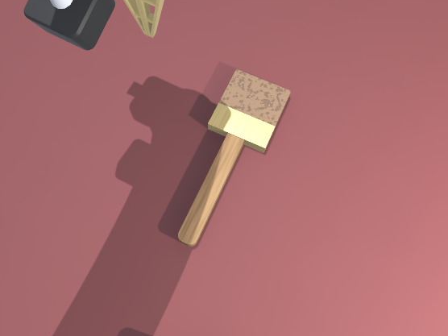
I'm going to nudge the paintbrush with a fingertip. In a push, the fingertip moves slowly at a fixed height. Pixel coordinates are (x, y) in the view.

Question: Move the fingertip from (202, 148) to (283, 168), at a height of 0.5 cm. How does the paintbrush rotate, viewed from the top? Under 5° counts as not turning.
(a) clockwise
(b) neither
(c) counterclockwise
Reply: c

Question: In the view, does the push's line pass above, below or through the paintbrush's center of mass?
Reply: Below it

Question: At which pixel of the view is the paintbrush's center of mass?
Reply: (236, 136)
